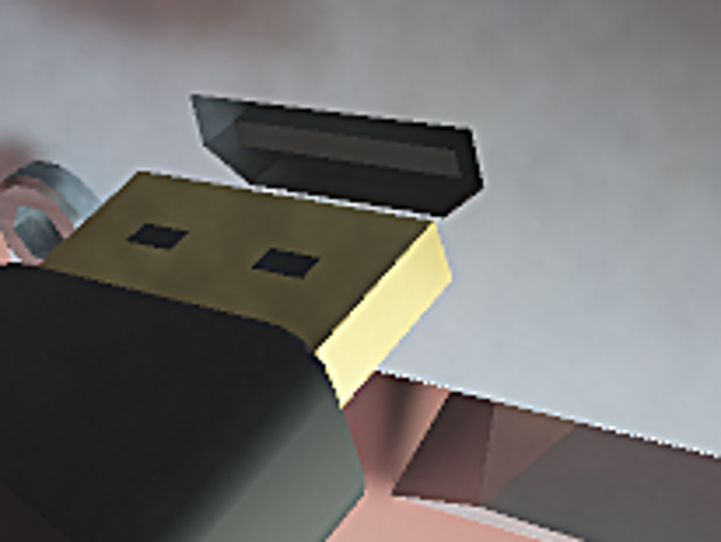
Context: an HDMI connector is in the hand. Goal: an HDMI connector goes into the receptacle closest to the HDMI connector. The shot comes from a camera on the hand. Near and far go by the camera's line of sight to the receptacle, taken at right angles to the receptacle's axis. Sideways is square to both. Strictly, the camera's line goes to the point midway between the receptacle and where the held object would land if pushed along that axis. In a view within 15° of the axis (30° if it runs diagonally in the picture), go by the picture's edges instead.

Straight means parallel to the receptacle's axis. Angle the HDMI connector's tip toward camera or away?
away
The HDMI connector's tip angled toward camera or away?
toward
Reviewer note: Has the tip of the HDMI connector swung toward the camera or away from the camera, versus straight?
The tip has swung 4° toward the camera.
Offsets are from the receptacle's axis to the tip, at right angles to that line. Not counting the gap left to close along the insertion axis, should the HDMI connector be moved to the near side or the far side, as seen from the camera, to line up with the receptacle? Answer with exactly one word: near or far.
far
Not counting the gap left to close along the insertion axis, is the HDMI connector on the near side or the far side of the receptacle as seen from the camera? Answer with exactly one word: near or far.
near
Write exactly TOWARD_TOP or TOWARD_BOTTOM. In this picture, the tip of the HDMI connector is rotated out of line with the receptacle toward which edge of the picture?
TOWARD_TOP
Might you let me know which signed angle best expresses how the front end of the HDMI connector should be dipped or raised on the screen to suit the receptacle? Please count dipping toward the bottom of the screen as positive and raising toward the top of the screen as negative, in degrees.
+3°
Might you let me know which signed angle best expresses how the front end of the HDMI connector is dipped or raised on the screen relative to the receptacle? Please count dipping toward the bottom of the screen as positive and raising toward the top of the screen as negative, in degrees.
-3°
